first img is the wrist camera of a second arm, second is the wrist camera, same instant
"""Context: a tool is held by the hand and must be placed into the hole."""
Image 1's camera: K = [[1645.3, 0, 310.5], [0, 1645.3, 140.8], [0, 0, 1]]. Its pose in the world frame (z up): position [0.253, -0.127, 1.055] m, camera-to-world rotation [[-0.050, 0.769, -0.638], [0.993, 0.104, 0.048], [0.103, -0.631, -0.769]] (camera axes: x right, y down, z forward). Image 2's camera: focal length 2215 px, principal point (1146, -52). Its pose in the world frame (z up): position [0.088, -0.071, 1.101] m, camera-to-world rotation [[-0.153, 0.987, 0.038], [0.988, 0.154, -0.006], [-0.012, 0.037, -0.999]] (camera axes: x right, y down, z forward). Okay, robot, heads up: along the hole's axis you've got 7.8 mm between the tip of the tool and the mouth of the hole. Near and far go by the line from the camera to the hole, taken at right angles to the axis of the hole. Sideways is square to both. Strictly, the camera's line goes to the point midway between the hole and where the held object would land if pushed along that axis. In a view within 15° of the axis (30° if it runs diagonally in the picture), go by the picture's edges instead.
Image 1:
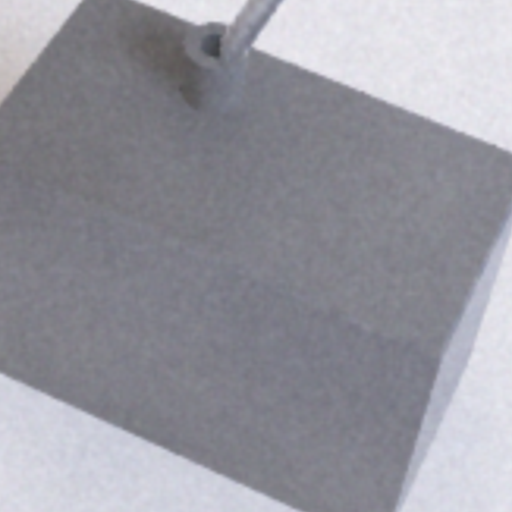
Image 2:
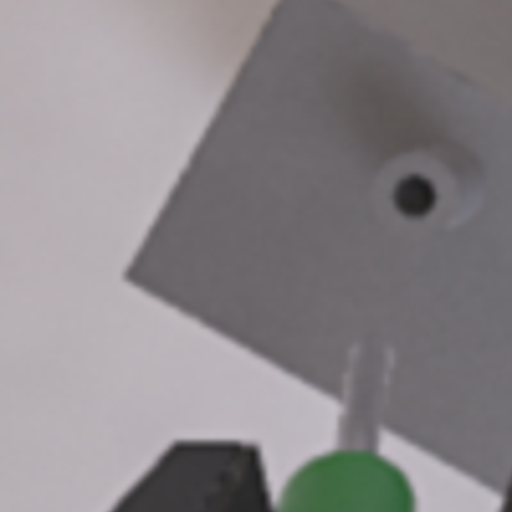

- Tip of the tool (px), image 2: (374, 334)
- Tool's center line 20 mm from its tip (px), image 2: (358, 434)

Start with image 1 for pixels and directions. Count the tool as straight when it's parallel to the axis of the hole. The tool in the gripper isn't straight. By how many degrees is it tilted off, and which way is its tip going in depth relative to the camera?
7°, tip away from the camera

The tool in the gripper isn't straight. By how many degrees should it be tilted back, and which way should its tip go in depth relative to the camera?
7°, tip toward the camera
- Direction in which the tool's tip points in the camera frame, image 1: [-0.39, 0.48, 0.79]
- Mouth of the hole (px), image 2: (414, 196)
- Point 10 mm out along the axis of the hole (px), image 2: (371, 215)
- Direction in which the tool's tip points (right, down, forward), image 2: [-0.27, -0.20, 0.94]
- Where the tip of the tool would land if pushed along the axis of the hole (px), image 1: (215, 112)
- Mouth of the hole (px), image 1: (216, 45)
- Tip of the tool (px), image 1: (220, 66)

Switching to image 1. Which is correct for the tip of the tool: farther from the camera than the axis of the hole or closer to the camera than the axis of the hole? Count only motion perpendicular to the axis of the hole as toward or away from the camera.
Closer
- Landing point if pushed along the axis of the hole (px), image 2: (407, 315)

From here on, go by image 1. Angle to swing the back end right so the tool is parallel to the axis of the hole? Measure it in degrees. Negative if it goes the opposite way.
-18

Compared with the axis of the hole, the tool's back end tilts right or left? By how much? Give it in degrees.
18° right

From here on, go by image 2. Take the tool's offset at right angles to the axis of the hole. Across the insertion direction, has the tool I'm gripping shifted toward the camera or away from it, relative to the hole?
It has shifted away from the camera.

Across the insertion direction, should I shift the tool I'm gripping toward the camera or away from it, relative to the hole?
I should shift it toward the camera.
